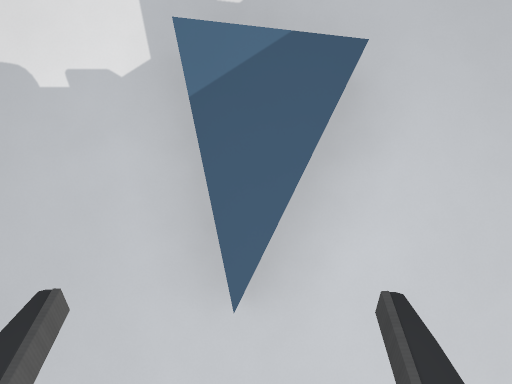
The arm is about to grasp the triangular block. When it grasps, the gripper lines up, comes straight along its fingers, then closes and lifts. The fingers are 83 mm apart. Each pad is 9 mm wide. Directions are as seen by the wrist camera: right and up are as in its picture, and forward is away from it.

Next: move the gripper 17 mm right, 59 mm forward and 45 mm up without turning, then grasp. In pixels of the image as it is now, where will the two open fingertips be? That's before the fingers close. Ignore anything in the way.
(176, 153) and (374, 154)

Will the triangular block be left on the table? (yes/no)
no

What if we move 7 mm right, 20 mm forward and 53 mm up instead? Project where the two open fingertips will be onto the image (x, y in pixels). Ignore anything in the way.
(117, 114) and (378, 115)

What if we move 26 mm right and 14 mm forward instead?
(173, 285) and (448, 287)

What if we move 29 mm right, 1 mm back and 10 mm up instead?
(175, 260) and (489, 262)

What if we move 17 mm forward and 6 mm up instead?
(93, 264) and (359, 266)
